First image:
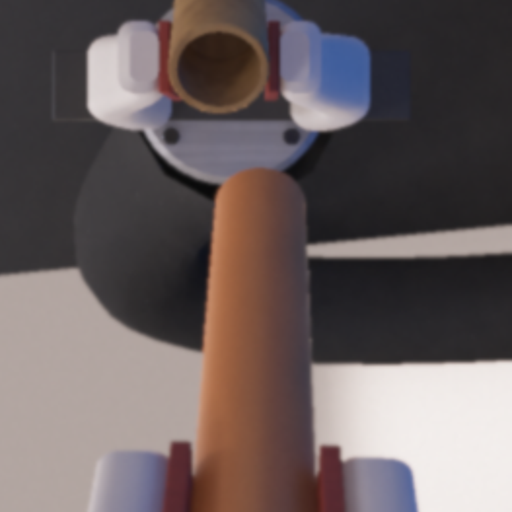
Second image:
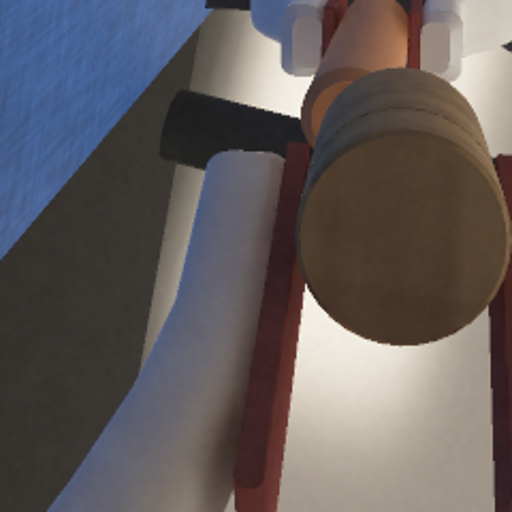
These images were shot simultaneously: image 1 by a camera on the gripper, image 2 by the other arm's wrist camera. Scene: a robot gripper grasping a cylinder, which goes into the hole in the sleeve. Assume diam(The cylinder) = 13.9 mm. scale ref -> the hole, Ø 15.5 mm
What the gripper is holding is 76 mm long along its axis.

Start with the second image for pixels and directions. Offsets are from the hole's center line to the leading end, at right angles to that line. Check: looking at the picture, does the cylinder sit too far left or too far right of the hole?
Too far left
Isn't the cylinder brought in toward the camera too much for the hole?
No
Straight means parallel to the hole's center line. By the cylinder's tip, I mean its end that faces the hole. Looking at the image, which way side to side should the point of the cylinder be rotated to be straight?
Right
